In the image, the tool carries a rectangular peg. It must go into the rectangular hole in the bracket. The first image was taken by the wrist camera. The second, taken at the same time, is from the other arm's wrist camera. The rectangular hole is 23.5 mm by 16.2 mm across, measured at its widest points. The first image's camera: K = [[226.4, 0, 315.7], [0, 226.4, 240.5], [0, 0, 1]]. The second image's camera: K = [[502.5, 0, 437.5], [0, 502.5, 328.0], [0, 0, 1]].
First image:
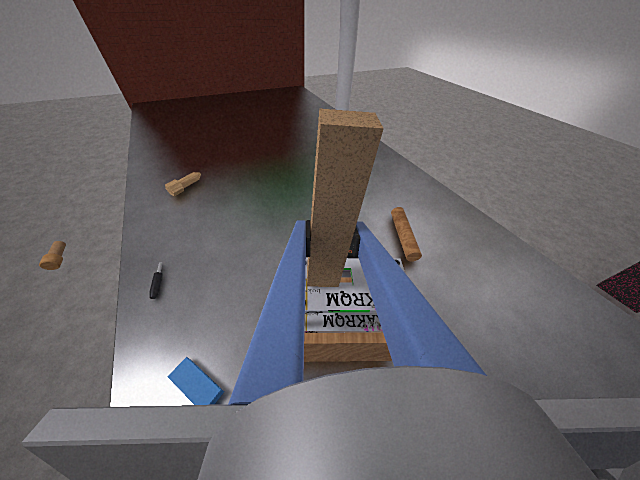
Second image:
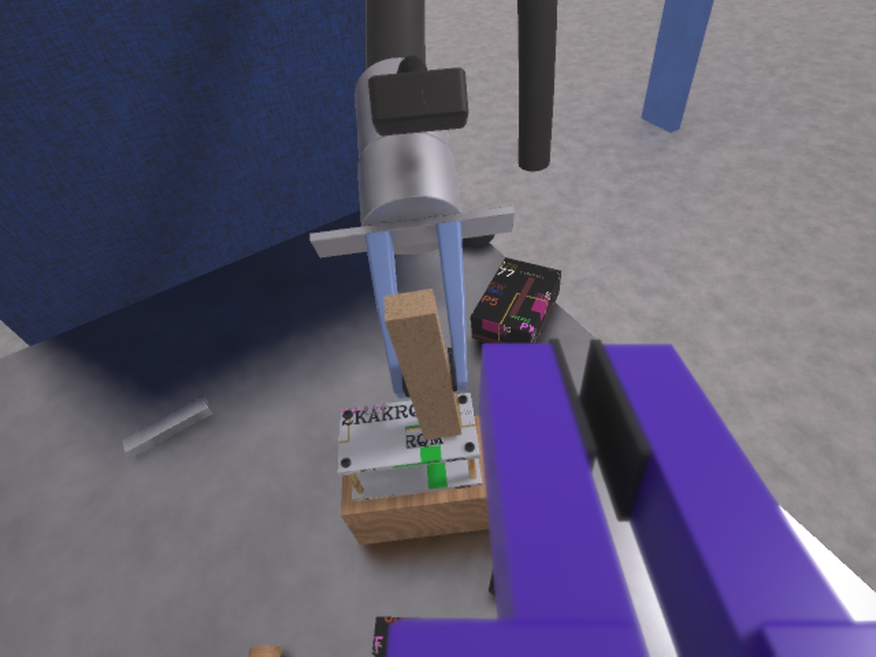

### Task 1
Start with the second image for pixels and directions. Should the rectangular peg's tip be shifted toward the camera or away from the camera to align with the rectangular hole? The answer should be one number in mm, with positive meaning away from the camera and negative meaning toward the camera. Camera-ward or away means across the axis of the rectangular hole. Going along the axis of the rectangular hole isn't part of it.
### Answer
-1.8
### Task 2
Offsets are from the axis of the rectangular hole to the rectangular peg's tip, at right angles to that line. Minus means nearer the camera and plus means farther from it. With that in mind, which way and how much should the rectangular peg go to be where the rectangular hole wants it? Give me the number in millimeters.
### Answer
-1.8 mm
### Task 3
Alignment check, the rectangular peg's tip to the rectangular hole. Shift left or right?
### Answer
left
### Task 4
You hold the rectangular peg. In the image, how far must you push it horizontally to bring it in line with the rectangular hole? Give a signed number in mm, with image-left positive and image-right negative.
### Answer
+12.2 mm
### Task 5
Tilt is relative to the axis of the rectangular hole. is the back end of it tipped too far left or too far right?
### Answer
left
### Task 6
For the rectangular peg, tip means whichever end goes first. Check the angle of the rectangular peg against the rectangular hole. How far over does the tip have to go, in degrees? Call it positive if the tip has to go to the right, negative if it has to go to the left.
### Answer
-2.4°
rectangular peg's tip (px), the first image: (322, 277)
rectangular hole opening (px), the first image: (337, 276)
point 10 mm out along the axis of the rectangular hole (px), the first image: (338, 269)
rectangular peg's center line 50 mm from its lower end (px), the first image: (330, 231)
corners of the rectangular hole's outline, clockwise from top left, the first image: (321, 267), (351, 267), (353, 285), (322, 285)
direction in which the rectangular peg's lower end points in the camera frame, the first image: [-0.07, 0.67, 0.74]
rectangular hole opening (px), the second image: (424, 435)
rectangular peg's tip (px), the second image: (442, 426)
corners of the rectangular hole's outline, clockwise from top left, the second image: (405, 426), (441, 421), (443, 444), (406, 449)
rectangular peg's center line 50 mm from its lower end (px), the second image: (429, 381)
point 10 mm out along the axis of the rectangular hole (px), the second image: (422, 427)
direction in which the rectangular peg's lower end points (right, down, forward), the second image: [0.14, 0.64, 0.75]
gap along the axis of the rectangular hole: 3.2 mm
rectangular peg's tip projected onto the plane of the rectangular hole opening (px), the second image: (442, 428)
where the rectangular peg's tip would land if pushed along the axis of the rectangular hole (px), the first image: (322, 279)
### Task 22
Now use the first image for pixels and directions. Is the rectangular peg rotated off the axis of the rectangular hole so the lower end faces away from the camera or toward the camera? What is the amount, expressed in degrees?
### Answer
toward, 1.2 deg
